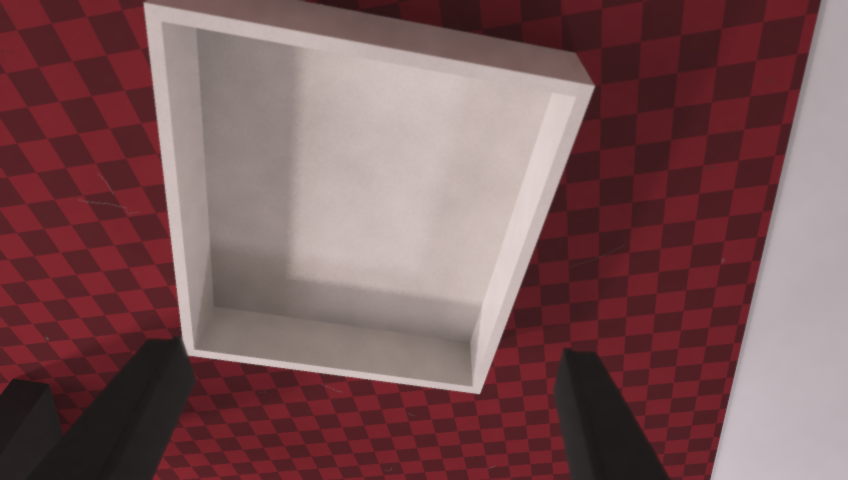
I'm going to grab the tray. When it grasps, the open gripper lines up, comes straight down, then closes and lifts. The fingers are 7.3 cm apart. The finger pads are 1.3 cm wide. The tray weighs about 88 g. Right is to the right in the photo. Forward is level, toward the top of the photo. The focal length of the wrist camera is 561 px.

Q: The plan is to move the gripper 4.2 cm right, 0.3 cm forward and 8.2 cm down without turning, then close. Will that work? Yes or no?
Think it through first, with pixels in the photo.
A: Open fingertips: [416, 152] and [650, 158]
Their height above the table: 2.1 cm
Way in: clear.
The fingers overlap it by 0.7 cm from their tips.
Width at the pads: 0.5 cm
Once gripped, the pads press on it head-on.
Weight: about 88 g
Center of mass: [358, 213], 7.1 cm horizontally from the middle of where it's gripped
The pads can hold that.
Answer: Yes

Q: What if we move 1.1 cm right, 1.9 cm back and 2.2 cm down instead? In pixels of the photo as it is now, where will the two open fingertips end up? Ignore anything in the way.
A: [283, 342] and [576, 351]

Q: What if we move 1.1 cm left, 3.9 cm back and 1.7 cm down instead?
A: [209, 406] and [484, 415]
